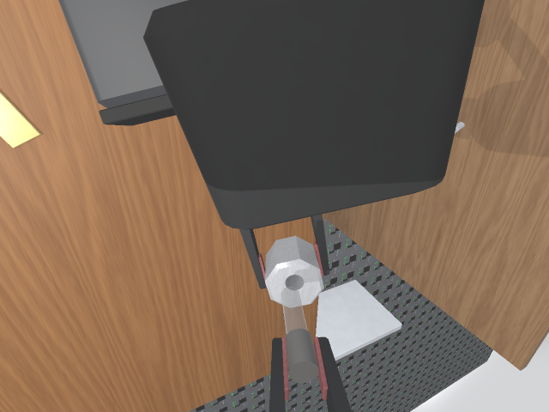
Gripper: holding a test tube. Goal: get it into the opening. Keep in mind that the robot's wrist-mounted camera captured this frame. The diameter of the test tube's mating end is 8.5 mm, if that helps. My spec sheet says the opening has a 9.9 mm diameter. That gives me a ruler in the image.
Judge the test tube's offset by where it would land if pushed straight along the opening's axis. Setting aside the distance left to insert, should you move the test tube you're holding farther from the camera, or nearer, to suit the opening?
Farther
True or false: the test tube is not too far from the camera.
True
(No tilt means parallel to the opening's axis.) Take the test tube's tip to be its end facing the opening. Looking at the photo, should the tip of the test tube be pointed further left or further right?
It should be pointed further right.
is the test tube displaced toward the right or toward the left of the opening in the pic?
toward the left
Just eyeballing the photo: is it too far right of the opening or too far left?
It's too far left.
